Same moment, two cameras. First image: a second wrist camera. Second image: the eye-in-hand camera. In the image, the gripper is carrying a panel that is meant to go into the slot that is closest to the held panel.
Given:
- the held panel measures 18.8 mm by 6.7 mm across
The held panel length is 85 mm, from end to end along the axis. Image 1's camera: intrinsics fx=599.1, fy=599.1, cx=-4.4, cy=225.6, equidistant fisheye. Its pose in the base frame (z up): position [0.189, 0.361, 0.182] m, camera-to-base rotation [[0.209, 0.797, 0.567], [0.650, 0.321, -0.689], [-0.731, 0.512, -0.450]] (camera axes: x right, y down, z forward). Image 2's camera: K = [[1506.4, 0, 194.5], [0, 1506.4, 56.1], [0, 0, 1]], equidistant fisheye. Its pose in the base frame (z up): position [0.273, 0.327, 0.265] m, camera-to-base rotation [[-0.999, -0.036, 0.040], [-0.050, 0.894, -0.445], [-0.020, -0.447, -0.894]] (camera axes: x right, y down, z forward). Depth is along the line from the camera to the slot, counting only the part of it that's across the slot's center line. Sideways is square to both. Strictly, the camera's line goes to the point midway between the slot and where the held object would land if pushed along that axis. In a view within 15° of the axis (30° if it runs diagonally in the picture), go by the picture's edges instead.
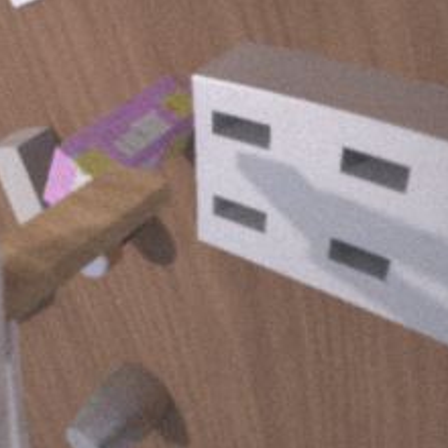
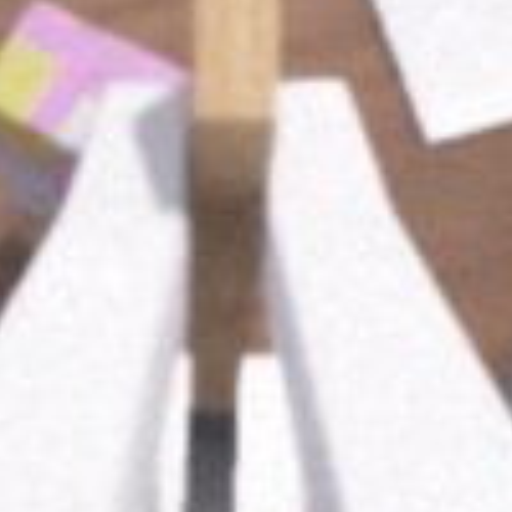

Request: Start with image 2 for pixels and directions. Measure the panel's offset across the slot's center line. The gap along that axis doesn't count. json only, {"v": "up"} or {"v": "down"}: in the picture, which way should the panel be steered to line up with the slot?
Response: {"v": "down"}

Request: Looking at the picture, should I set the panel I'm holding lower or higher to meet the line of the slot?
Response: lower

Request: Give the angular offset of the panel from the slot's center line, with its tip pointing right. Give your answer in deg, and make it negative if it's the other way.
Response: -2

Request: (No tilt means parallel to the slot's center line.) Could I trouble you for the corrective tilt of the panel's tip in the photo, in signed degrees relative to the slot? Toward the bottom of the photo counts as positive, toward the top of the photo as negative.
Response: -2°

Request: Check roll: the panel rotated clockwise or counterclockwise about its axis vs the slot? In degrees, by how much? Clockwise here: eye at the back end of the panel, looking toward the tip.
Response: Counterclockwise, 2°

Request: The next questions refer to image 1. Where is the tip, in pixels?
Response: (143, 181)

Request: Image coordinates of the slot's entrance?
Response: (240, 129)

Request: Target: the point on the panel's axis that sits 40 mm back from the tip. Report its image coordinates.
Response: (36, 256)

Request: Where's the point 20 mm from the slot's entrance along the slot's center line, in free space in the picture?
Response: (207, 158)

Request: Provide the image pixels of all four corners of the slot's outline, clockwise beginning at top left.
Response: (211, 109), (270, 125), (270, 150), (212, 133)

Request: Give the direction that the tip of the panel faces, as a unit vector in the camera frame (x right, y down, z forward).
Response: [0.76, -0.48, 0.44]

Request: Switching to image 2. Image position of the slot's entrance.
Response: (211, 462)

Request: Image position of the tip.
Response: (212, 339)

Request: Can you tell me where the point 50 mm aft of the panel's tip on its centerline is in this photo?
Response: (223, 188)

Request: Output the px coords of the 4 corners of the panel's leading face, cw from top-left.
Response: (187, 272), (238, 272), (238, 409), (186, 409)

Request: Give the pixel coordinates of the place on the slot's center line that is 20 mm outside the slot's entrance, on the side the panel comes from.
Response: (209, 435)

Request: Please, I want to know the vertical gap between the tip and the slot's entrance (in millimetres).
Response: 39.5 mm

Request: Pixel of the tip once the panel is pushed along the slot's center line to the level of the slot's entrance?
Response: (215, 408)

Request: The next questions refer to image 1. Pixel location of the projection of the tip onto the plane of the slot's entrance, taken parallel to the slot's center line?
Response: (216, 122)
